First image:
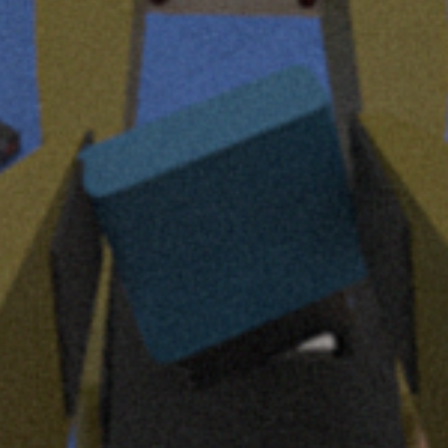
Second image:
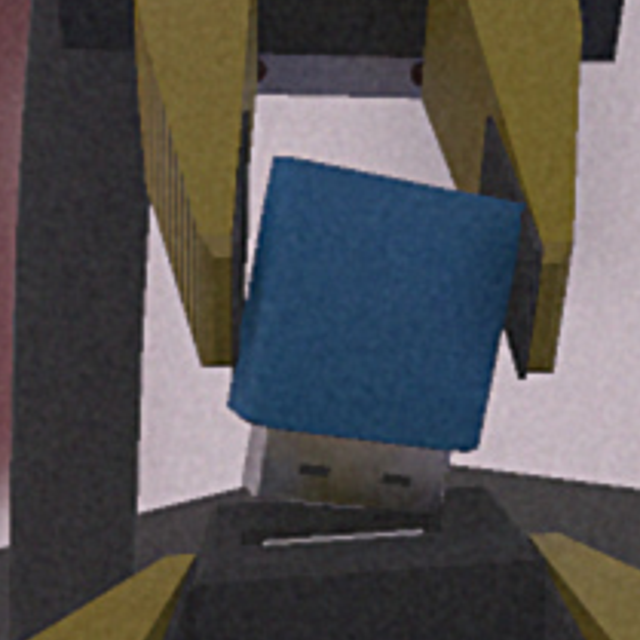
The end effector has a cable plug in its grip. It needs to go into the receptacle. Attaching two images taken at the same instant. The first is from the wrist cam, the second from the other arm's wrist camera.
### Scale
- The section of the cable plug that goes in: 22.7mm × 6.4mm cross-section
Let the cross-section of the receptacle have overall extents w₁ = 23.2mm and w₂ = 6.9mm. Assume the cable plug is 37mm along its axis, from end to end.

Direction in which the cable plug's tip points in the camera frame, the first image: [0.24, 0.81, 0.54]
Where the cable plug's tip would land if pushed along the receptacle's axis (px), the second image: (342, 525)
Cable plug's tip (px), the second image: (340, 500)

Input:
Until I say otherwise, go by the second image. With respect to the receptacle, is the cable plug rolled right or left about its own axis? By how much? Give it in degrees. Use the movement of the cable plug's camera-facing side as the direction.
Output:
Right, 16°
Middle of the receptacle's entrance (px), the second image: (342, 531)
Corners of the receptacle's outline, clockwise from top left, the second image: (241, 530), (440, 516), (448, 531), (239, 546)
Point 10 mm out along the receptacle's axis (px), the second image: (337, 444)

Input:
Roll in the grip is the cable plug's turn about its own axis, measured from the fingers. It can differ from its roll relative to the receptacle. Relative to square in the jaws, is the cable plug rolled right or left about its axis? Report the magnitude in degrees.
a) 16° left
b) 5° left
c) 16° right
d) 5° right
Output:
c
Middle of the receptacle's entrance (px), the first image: (265, 338)
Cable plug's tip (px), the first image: (267, 340)

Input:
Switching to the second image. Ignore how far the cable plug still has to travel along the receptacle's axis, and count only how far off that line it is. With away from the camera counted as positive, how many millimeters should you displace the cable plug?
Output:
-2.6 mm

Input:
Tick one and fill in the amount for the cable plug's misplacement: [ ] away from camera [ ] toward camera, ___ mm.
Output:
Away from camera, 2.6 mm
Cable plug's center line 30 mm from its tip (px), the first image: (215, 173)
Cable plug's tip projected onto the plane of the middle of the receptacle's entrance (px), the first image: (266, 354)
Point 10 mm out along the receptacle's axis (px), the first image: (268, 286)

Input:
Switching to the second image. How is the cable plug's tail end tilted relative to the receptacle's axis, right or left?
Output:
Right

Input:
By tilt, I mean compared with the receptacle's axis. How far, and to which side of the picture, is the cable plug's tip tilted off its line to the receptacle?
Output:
14° to the left
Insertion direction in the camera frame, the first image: [-0.01, 0.83, 0.55]
